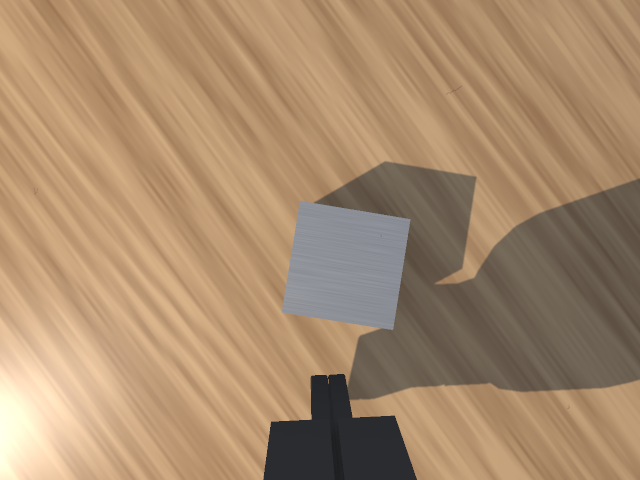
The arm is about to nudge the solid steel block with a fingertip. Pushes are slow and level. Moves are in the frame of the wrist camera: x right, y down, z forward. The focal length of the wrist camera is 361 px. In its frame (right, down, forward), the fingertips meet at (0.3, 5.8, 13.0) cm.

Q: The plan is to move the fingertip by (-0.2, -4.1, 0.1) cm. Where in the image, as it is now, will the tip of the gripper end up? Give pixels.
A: (321, 286)

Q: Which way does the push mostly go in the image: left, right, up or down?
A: up

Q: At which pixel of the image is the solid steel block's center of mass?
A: (342, 263)

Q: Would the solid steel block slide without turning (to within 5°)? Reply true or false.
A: false
